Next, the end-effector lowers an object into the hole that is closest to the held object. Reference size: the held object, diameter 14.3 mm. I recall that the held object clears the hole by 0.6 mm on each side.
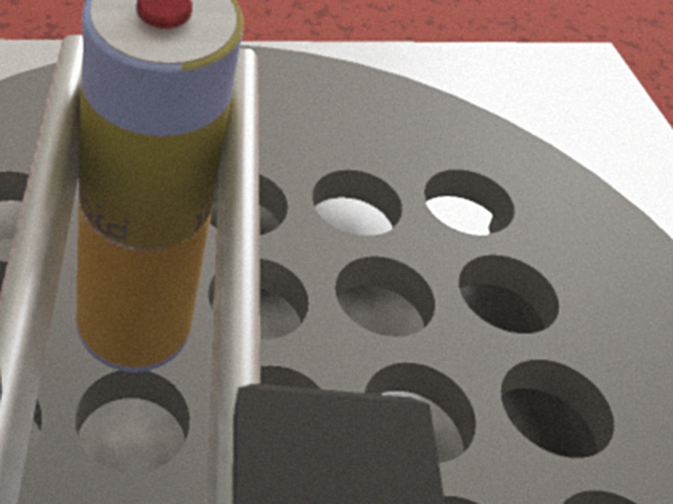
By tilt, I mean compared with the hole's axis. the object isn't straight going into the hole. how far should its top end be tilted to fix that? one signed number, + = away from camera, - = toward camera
+5°

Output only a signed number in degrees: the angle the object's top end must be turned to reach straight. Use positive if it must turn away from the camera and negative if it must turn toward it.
5

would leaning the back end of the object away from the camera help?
yes

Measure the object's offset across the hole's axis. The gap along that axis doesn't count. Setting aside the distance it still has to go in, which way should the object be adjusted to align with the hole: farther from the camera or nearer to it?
Nearer
